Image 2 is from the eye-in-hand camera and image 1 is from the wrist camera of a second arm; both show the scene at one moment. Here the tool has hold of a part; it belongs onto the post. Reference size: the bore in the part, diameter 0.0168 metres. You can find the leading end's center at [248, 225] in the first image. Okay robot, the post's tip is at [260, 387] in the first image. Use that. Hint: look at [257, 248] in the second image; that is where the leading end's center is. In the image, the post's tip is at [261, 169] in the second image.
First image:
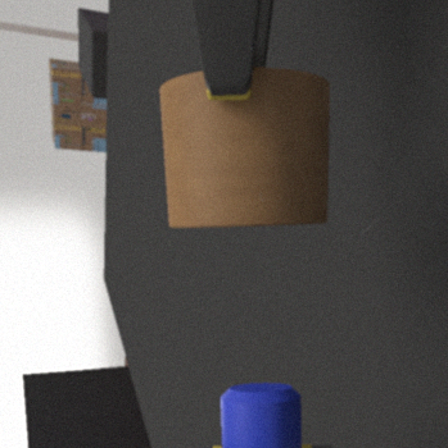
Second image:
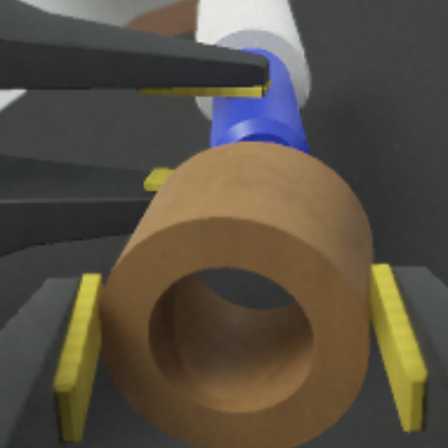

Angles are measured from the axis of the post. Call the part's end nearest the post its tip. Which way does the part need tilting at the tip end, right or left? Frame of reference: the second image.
Left
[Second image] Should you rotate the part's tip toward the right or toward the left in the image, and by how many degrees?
Toward the left, 9.5°
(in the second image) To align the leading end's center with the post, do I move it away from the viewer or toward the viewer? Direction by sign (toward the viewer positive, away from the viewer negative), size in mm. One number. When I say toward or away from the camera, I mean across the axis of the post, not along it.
-1.5
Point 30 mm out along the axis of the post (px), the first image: [256, 220]
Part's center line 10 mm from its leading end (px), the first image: [247, 163]
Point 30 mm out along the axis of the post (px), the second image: [271, 261]
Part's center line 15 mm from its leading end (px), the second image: [239, 311]
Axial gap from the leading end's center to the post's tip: 29.0 mm
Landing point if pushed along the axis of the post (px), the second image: [250, 161]
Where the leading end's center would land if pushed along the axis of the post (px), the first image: [253, 388]
